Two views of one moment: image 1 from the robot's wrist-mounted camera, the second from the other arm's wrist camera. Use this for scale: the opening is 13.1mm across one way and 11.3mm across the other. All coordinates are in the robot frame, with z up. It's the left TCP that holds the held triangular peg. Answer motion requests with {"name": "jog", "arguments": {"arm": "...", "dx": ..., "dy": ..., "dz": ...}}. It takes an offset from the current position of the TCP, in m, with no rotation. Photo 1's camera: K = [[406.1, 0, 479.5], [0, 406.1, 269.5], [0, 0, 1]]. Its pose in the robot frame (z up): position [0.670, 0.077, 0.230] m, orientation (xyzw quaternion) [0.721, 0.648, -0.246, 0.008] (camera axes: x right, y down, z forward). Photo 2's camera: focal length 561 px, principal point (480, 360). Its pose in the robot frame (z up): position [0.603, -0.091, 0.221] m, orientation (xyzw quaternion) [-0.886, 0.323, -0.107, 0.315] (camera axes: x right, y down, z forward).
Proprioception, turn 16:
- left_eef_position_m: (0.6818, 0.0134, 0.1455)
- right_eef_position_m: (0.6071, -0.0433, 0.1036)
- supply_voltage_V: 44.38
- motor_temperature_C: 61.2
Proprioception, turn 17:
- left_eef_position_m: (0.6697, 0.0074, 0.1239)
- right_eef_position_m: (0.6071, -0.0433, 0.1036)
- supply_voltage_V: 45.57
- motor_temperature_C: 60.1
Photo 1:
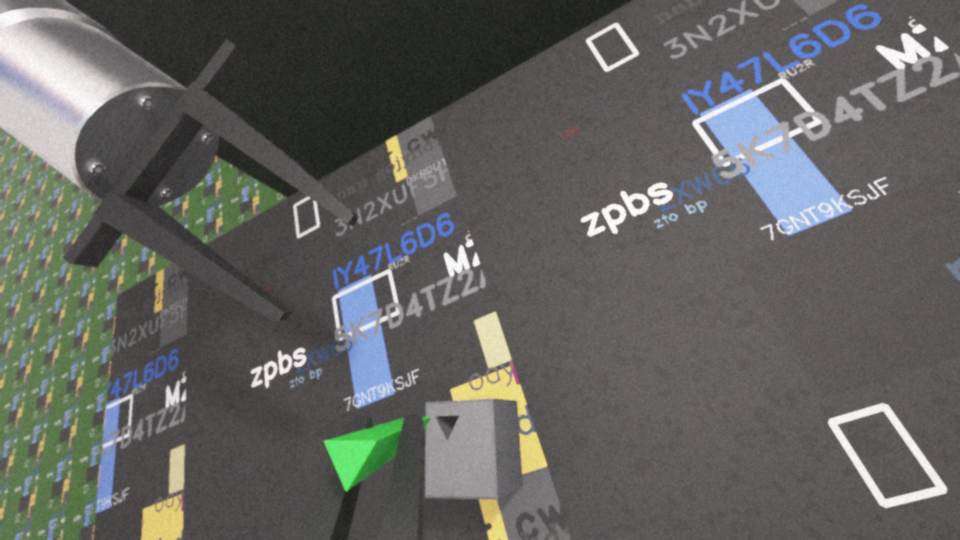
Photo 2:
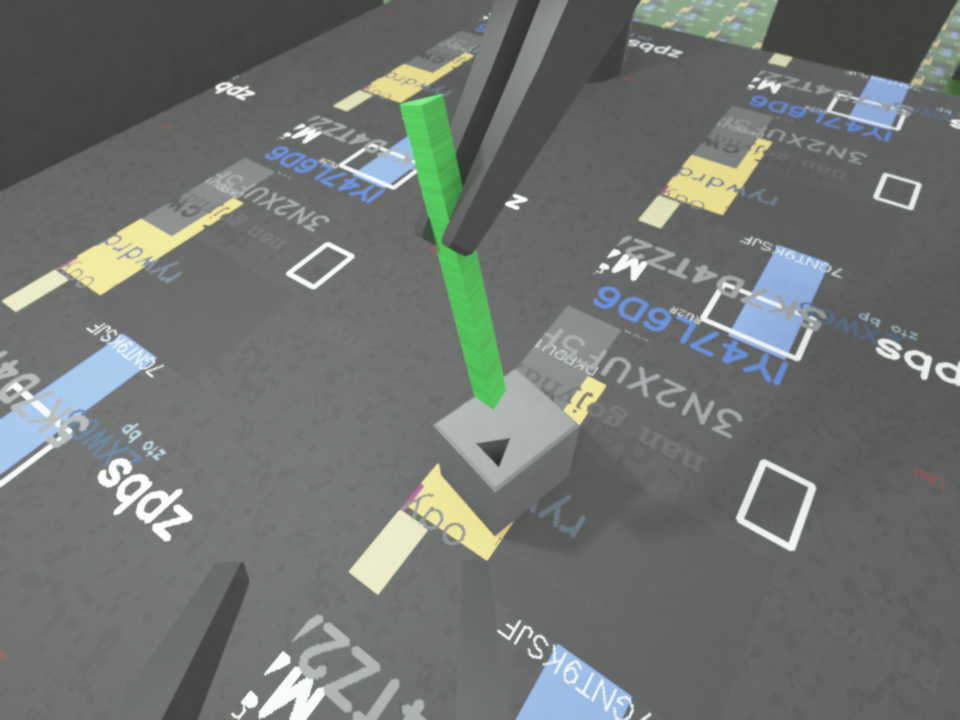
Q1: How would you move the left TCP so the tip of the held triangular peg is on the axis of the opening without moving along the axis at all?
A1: {"name": "jog", "arguments": {"arm": "left", "dx": 0.0004, "dy": -0.0017, "dz": 0.0000}}
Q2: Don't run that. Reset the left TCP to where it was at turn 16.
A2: {"name": "jog", "arguments": {"arm": "left", "dx": 0.0121, "dy": 0.0060, "dz": 0.0216}}
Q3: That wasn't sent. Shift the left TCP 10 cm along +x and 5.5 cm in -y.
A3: {"name": "jog", "arguments": {"arm": "left", "dx": 0.1000, "dy": -0.0550, "dz": 0.0000}}
